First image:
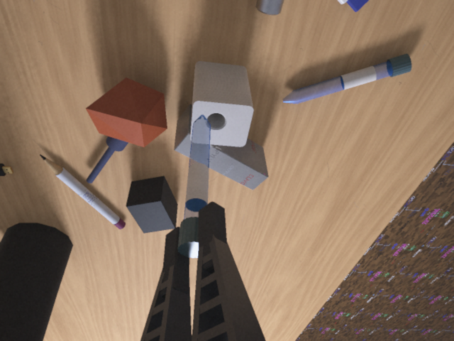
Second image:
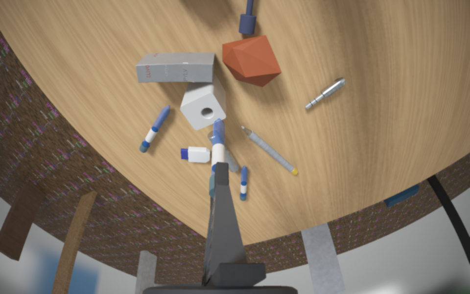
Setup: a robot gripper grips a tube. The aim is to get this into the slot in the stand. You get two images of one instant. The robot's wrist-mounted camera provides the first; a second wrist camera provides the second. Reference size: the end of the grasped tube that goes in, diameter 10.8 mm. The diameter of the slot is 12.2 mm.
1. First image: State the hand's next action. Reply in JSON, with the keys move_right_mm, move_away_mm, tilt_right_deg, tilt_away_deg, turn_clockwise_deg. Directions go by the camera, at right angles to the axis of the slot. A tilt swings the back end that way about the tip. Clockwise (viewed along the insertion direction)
{"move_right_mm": 8.7, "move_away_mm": 9.0, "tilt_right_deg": 2, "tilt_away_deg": -2, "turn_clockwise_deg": 0}
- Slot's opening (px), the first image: [216, 121]
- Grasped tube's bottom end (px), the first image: [202, 116]
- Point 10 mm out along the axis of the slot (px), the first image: [216, 130]
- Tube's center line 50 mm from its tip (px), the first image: [198, 175]
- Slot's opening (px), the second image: [207, 113]
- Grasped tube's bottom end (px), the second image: [219, 119]
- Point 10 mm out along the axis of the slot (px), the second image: [206, 118]
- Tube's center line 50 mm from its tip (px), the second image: [218, 151]
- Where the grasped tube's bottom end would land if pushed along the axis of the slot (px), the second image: [219, 115]
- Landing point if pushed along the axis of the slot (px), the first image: [202, 109]
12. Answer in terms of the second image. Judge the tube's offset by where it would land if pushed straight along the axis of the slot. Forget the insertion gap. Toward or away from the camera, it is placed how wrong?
Too far away from the camera
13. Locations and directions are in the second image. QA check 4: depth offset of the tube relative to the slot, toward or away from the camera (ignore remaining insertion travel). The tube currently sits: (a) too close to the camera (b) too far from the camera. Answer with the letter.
b
